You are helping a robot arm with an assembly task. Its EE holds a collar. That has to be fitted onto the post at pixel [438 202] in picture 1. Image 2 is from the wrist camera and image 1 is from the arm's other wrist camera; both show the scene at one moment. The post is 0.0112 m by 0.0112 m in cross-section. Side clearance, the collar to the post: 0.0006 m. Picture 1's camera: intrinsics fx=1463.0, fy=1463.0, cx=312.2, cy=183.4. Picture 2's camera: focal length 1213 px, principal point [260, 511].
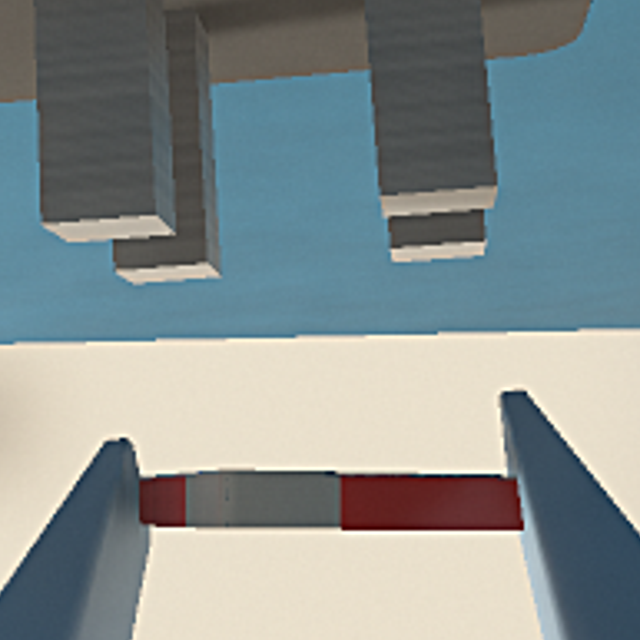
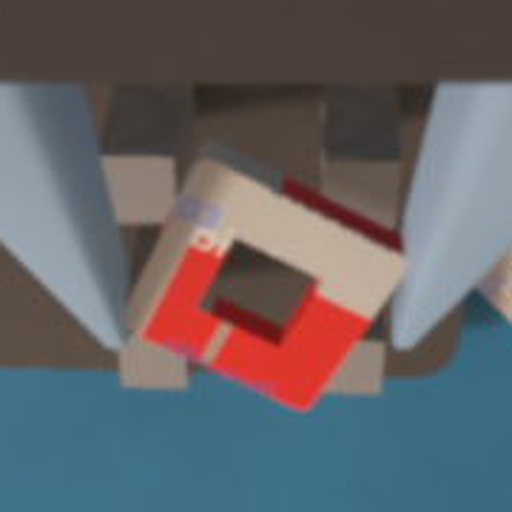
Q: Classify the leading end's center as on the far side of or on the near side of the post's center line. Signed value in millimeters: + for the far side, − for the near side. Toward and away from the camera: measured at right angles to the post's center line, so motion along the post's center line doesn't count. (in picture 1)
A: -3.8
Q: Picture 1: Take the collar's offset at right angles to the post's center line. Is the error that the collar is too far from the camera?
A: No
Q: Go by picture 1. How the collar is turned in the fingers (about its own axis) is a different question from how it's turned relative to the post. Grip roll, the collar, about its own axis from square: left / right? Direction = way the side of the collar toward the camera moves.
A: right
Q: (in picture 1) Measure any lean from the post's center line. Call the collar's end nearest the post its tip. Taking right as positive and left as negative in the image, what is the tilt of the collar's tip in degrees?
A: 4°
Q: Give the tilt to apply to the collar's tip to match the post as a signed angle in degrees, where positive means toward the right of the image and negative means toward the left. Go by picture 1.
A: -4°
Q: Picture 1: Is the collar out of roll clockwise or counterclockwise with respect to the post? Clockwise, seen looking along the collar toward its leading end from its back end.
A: clockwise
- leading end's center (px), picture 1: [322, 476]
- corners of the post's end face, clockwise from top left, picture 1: [379, 196], [498, 186], [493, 207], [383, 216]
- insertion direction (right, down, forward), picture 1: [-0.07, -0.98, 0.20]
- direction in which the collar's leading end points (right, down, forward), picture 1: [0.01, -0.98, 0.22]
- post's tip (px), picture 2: [359, 195]
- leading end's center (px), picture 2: [262, 273]
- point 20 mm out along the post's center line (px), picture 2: [360, 276]
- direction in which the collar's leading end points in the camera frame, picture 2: [0.12, -0.71, 0.70]
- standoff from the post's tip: 25.7 mm
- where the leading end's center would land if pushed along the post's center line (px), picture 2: [271, 168]
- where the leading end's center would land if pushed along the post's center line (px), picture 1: [303, 205]
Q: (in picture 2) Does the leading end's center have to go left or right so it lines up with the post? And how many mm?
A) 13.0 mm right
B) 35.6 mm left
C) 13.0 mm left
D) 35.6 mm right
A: A
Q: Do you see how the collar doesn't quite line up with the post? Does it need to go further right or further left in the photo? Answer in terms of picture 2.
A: It needs to go further right.
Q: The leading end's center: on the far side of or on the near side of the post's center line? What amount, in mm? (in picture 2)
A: near side, 4.2 mm
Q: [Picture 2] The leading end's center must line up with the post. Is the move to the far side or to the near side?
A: far side
